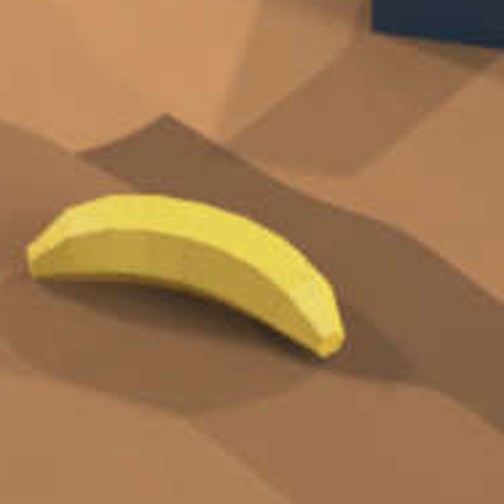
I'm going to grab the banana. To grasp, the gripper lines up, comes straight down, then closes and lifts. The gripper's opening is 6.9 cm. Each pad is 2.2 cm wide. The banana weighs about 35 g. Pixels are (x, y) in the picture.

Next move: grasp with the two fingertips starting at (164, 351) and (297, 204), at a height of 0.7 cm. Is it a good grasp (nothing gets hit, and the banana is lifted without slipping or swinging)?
Yes
